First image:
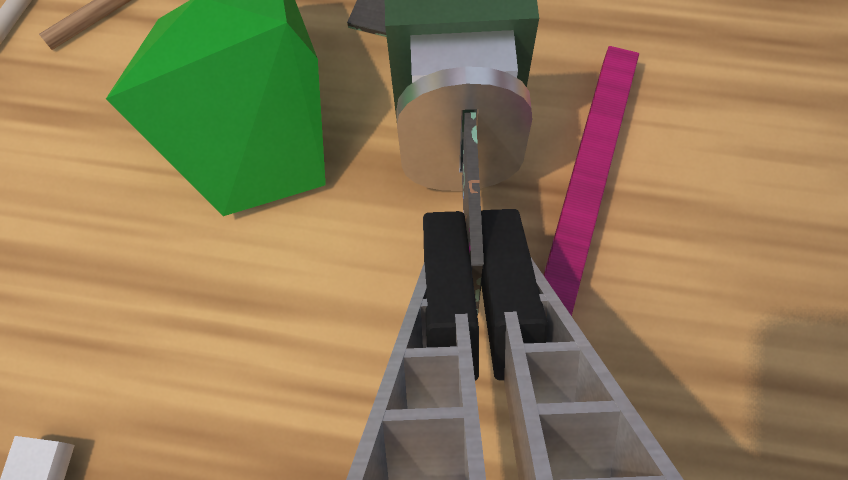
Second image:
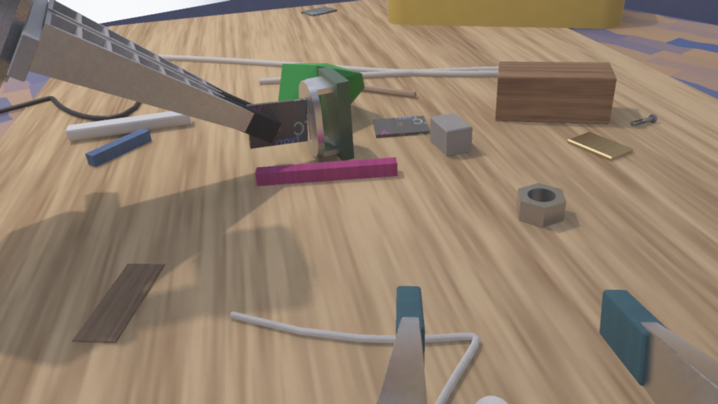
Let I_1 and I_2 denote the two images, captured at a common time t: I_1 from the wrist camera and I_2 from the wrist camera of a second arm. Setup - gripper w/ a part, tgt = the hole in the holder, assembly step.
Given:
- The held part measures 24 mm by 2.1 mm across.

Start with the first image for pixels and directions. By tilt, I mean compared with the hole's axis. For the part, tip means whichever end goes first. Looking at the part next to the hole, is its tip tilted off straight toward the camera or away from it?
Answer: Its tip is tilted off away from the camera.
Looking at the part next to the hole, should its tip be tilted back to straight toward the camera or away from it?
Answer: Its tip should be tilted back toward the camera.
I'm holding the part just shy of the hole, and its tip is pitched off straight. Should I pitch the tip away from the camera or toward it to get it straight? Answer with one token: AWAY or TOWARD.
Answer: TOWARD
